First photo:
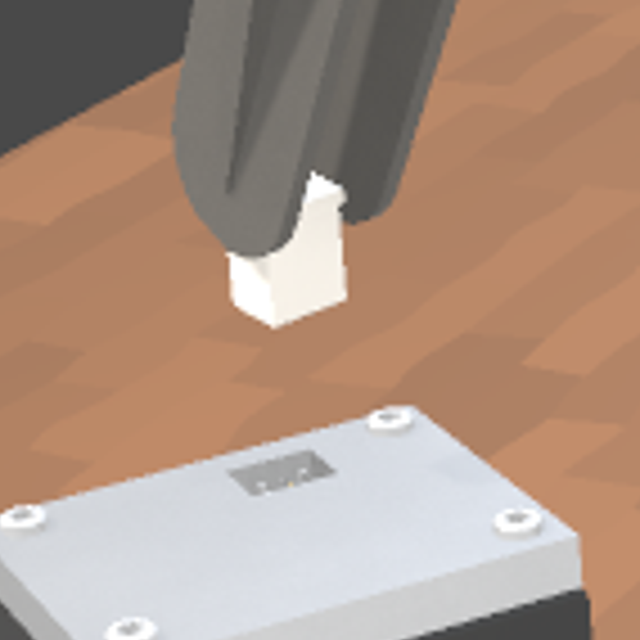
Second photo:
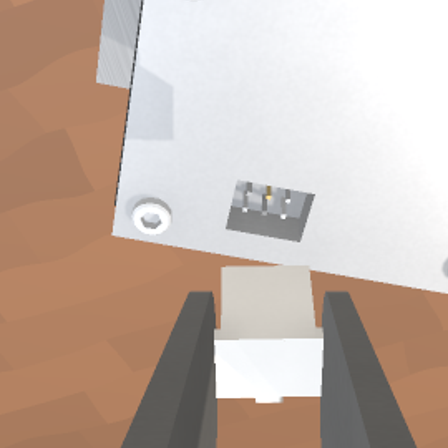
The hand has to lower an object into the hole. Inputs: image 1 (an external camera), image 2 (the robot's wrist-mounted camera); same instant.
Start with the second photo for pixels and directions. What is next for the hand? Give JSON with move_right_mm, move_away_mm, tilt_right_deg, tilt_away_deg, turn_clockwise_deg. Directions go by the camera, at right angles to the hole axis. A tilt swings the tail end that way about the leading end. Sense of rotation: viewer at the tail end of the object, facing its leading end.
{"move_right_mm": 0.6, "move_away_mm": 5.8, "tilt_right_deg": -2, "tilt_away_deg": 5, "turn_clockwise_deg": 12}
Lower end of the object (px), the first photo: (290, 304)
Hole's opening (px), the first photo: (281, 472)
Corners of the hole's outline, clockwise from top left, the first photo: (225, 471), (309, 449), (338, 473), (253, 496)
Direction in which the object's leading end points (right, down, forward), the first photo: [0.01, 0.85, 0.52]
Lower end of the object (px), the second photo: (265, 291)
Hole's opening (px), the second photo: (269, 212)
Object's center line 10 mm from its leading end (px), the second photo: (267, 340)
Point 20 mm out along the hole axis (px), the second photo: (269, 300)
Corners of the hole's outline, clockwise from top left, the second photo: (237, 179), (315, 194), (300, 242), (225, 229)
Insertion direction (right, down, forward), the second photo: [0.00, -0.72, 0.69]
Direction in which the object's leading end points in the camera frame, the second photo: [-0.03, -0.66, 0.75]
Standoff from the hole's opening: 25 mm
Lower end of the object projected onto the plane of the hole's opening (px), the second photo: (265, 179)
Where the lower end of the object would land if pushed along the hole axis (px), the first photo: (312, 483)
